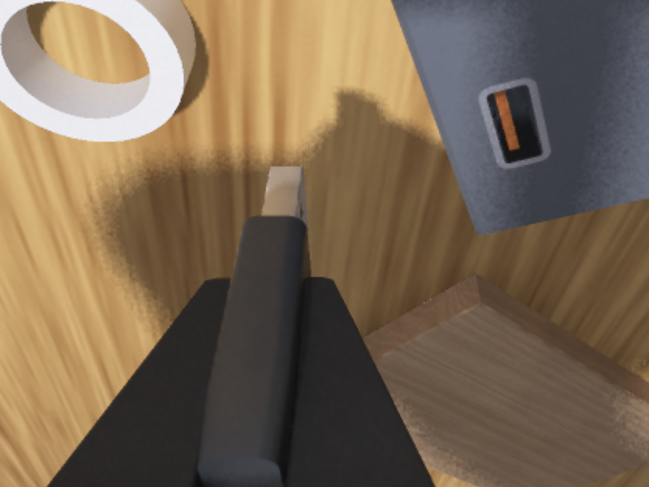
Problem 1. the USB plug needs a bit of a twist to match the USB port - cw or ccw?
ccw

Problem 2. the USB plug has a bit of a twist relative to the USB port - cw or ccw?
cw

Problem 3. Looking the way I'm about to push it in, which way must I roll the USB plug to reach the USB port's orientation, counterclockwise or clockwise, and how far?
Counterclockwise, 19°.

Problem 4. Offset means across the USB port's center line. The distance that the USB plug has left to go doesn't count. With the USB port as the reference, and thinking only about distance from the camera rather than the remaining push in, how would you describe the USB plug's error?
Further from the camera than the target

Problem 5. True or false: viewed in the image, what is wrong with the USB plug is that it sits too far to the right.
False

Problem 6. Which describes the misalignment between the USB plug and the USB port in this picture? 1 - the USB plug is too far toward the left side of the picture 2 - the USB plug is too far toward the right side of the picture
1

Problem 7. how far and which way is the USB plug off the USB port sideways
31.0 mm left

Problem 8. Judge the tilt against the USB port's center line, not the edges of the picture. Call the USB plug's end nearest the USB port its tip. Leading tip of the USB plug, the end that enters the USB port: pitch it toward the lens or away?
Toward the lens

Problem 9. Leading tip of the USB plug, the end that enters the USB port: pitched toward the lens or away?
Away

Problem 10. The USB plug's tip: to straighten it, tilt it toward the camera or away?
Toward, by 2°.
